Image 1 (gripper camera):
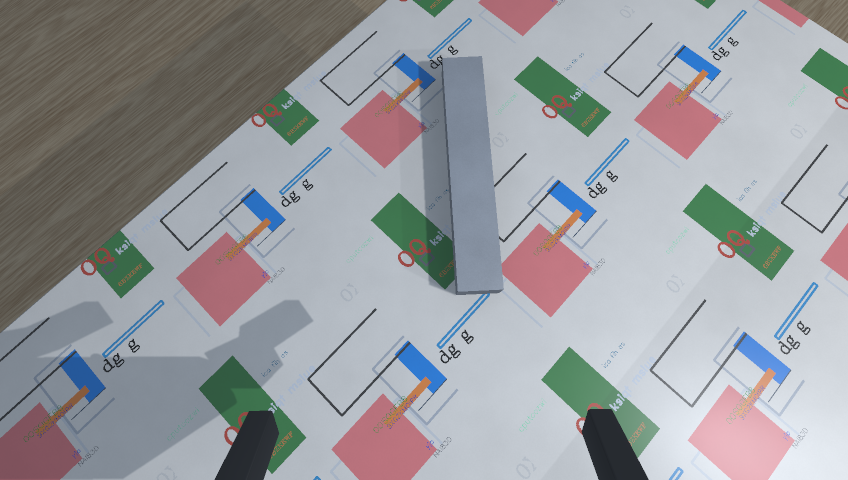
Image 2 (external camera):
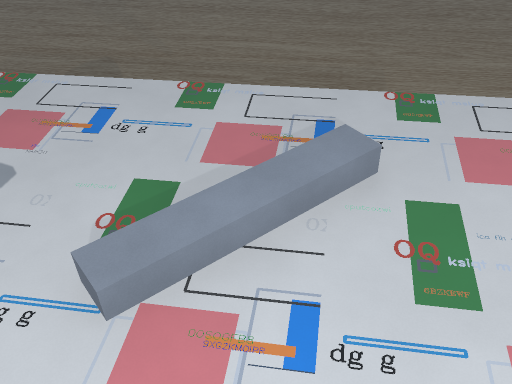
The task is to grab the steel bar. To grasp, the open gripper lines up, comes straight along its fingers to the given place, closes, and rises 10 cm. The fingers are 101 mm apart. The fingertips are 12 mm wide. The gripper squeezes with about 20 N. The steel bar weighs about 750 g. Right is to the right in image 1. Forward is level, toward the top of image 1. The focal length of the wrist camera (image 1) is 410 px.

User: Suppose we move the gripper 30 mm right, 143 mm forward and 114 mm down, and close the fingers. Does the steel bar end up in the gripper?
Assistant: Yes
